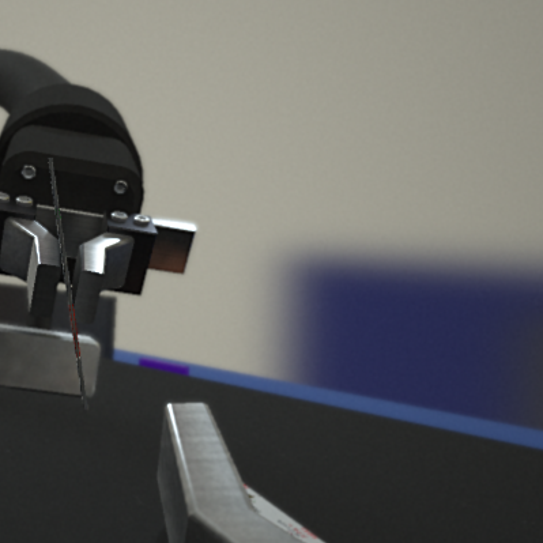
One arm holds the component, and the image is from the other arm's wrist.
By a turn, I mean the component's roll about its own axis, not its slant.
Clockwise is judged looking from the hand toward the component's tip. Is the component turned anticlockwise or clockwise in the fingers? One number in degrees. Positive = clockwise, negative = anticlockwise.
16
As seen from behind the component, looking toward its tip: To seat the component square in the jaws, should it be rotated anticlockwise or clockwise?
anticlockwise
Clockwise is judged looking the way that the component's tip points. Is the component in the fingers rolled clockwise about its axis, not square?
yes
